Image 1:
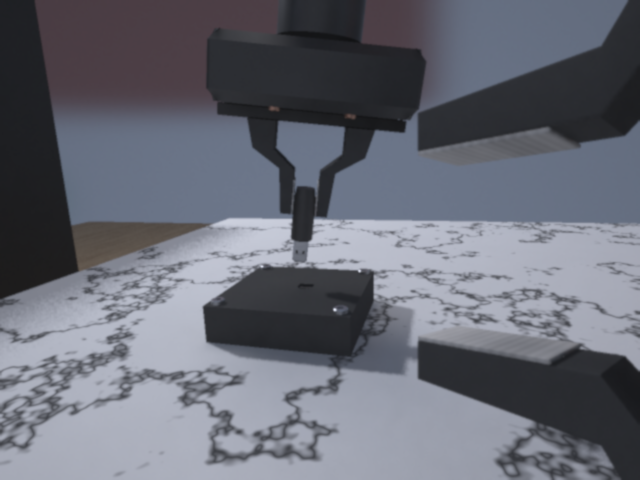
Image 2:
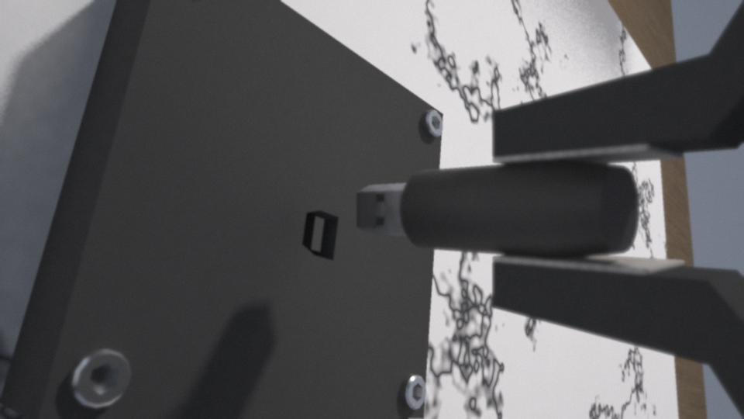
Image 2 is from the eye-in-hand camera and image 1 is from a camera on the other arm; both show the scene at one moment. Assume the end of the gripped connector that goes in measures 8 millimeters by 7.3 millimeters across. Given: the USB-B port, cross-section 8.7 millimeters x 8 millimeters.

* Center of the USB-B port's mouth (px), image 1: (305, 286)
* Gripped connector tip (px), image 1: (299, 260)
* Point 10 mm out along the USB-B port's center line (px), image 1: (304, 268)
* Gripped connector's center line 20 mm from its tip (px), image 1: (302, 224)
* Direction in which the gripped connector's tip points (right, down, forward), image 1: [-0.09, 0.95, 0.29]
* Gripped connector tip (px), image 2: (372, 209)
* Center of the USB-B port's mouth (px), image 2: (320, 233)
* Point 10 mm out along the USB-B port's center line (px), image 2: (358, 228)
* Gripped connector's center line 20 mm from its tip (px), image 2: (472, 209)
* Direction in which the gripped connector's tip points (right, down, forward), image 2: [-0.69, 0.00, 0.73]
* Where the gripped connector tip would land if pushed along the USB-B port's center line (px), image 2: (311, 220)
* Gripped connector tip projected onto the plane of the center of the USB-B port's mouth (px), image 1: (300, 287)

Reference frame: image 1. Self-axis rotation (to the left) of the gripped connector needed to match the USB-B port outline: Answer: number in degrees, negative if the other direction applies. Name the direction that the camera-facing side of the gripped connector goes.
16

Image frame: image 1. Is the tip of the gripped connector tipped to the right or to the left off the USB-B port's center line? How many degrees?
7° left

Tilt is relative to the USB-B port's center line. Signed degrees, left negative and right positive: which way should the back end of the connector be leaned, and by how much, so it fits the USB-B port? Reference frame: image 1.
-7°

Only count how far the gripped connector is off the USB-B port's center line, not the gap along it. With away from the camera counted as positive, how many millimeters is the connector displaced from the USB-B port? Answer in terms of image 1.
-1.9 mm

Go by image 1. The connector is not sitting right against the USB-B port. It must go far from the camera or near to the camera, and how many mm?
Far from the camera, by 1.9 mm.

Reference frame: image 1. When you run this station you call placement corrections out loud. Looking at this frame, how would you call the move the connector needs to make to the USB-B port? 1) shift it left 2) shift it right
2

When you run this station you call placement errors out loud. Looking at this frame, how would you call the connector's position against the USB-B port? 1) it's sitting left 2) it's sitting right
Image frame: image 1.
1

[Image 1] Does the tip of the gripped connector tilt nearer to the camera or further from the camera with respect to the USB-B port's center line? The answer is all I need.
Further

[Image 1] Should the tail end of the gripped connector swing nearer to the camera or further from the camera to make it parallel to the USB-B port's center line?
Further

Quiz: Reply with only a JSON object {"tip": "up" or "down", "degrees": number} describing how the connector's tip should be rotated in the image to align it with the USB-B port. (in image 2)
{"tip": "down", "degrees": 7}

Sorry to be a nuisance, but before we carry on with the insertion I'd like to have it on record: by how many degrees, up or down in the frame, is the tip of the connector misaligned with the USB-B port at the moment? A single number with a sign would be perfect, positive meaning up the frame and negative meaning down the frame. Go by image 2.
+7°
